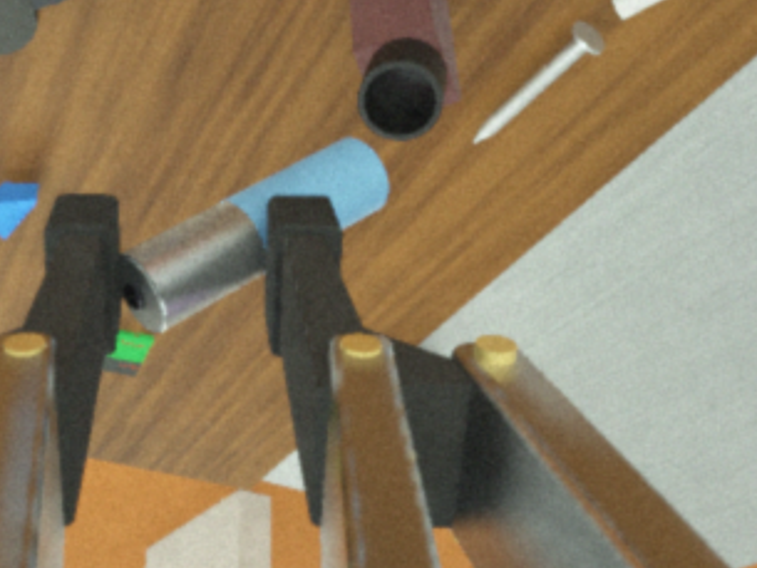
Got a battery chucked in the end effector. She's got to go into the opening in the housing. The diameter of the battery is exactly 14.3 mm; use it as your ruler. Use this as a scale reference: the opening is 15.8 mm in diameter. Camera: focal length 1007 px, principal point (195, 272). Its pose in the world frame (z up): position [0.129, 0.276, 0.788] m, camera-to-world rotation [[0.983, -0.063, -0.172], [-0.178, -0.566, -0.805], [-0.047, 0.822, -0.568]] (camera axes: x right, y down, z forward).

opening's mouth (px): (399, 102)
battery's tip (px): (360, 173)
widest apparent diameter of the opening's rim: 73 px
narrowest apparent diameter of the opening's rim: 68 px
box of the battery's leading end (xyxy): [333, 137, 389, 209]
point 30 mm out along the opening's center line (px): (385, 156)
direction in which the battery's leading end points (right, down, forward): [0.79, -0.43, 0.44]
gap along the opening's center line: 45 mm
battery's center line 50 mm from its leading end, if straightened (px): (316, 319)
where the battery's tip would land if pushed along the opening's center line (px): (386, 89)
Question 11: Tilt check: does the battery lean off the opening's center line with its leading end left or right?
right
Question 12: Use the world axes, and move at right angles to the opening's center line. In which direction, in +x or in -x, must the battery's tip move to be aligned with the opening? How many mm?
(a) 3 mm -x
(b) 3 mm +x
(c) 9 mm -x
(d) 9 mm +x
b
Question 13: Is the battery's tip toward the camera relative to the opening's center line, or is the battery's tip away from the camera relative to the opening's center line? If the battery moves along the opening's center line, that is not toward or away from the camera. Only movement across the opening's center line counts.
toward
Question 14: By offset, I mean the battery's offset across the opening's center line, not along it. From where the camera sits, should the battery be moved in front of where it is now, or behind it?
behind
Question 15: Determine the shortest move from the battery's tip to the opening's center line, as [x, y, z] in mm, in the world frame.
[2.6, -2.5, 1.7]
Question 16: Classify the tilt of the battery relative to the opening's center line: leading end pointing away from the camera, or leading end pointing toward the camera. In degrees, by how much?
toward, 17.2°
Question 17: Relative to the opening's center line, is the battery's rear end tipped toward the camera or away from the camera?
away
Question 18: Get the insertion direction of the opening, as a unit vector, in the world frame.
[0.15, -0.44, -0.89]
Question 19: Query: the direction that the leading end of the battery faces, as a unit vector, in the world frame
[0.73, -0.25, -0.64]
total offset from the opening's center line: 4 mm
